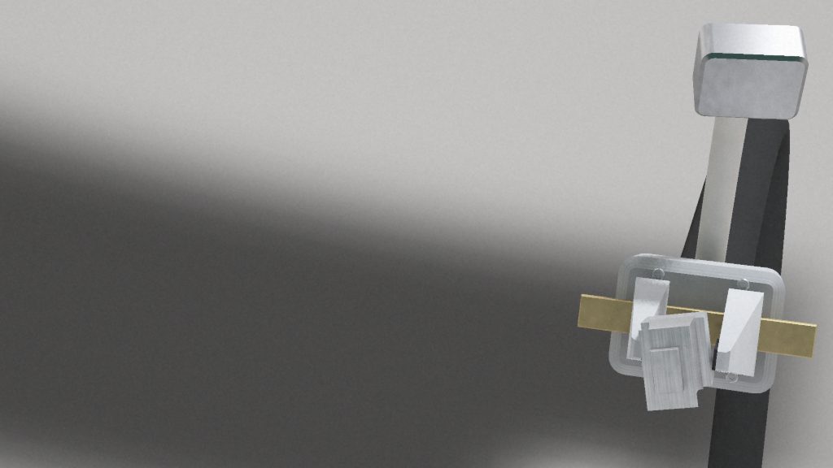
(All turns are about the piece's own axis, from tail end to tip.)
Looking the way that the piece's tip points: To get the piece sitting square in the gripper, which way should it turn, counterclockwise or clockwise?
counterclockwise
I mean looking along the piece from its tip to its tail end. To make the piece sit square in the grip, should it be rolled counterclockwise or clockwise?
clockwise
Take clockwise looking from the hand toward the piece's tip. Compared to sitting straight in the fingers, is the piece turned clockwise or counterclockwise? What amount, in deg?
clockwise, 13°
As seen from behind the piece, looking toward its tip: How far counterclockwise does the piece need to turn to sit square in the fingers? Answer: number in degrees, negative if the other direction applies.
13
